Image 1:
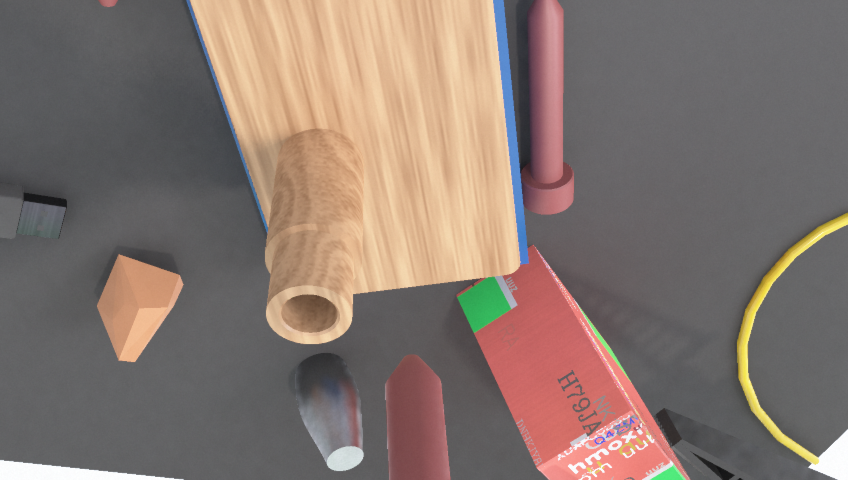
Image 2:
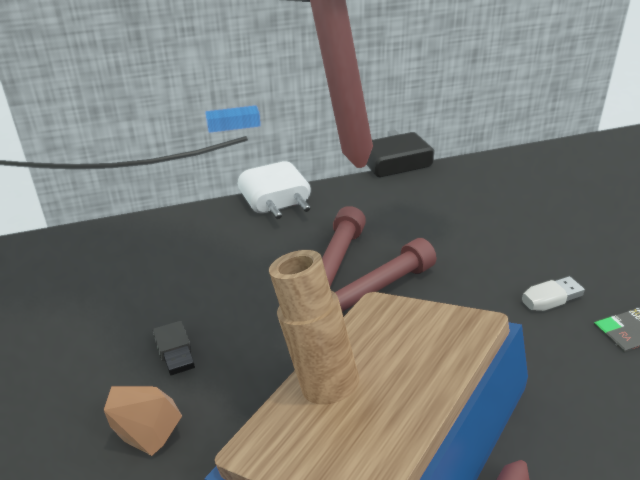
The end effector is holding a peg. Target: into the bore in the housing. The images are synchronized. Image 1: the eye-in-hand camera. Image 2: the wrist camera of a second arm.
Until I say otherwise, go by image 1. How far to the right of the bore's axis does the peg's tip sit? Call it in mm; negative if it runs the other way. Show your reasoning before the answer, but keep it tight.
Tip at [411, 360], bore at [309, 315]
Gap along the axis ≈ 32.0 mm
Pushed straight in, it lands at [408, 247]
Its miss has a component of 96.8 px to the right
Scale that way ≈ 4.44 px/mm
Offset = 96.8 / 4.44 = 21.8 mm
Answer: 21.8
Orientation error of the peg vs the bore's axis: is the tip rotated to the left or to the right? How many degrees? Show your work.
Tip at [411, 360]
20 mm back along its center line: [417, 446]
If it were straight, that would be at [414, 446]
The difference has a component of 3.3 px to the right
At about 5.61 px/mm, that's 3.3 / 5.61 = 0.6 mm
Its rear end leans asin(0.6 / 20) = 2° that way, so its tip points to the left
Answer: 2° left
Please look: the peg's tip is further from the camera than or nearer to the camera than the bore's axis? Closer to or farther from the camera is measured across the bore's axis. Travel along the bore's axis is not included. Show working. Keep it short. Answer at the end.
Image 1: tip at [411, 360], bore at [309, 315]
Image 2: tip at [360, 166], bore at [295, 263]
Let g be the gap along the axis, d the offset away from image 1's camera, and s the offset to the right in image 1
s ≈ 21.8 mm
In image 1 it looks 7.2 mm out along the axis: 0.73 g + 0.68 d - 0.05 s = 7.2
In image 2 it looks 25.5 mm out along the axis: 0.88 g - 0.26 d - 0.39 s = 25.5
Solving: g = 32.1 mm, d = -22.2 mm
Answer: nearer
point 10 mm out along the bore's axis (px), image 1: [306, 348]
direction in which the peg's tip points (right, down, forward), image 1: [-0.06, -0.67, 0.74]
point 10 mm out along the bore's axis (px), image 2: [288, 240]
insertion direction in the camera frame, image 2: [0.23, 0.86, 0.45]
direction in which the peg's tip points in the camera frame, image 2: [0.21, 0.86, 0.47]
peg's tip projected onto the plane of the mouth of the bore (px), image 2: [379, 247]
